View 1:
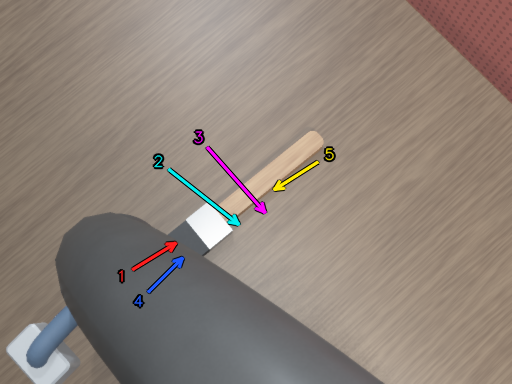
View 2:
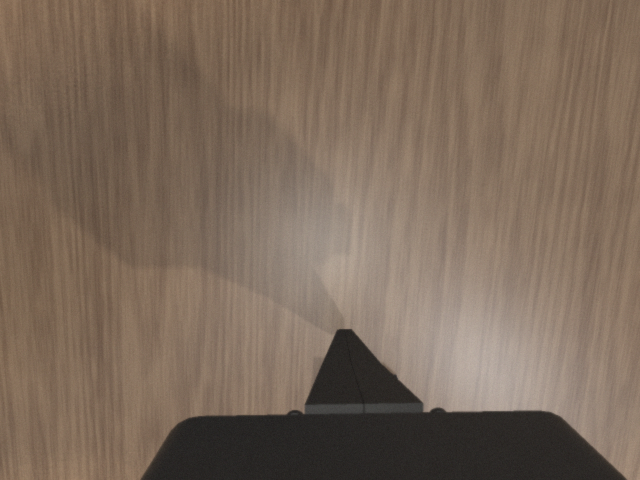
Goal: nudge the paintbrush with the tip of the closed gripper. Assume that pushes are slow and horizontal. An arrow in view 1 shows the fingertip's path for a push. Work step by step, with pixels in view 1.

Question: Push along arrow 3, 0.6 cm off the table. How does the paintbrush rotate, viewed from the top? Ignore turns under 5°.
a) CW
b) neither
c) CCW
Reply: Center of mass: (228, 210)
Path: (207, 147) to (264, 211)
Looking along the push, its line passes 2.3 cm left of the center of mass.
Pushing on the left turns it clockwise.
Answer: a
